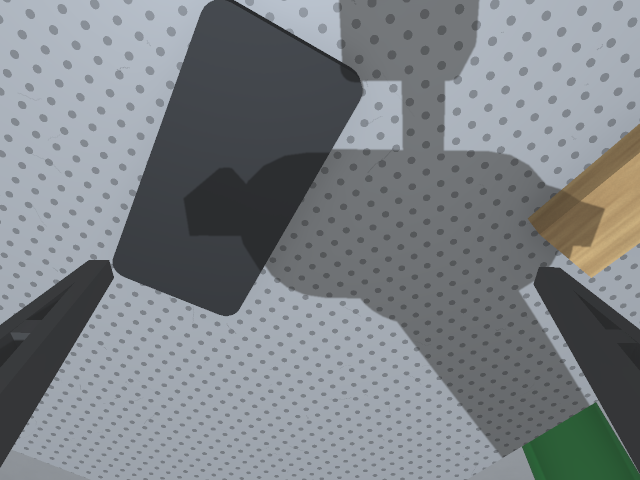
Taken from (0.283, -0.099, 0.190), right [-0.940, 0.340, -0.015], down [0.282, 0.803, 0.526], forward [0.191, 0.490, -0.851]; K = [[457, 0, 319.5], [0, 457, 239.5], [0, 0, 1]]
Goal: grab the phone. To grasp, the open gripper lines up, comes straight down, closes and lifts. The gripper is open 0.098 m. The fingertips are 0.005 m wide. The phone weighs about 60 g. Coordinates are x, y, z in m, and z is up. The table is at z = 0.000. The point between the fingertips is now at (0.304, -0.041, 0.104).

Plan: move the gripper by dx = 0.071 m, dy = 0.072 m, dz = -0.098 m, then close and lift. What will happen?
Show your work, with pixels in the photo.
Open fingertips: (149, 302) and (337, 305)
Their height above the table: 0.006 m
Way in: clear.
The fingers overlap it by 0.002 m from their tips.
They meet a corner or a slope.
That's too steep for friction to hold.
Answer: It slips out as the fingers close.

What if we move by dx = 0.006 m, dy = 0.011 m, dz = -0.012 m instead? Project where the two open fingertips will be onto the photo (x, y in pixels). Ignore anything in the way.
(133, 279) and (500, 285)

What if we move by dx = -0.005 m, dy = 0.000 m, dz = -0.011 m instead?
(145, 238) and (537, 244)
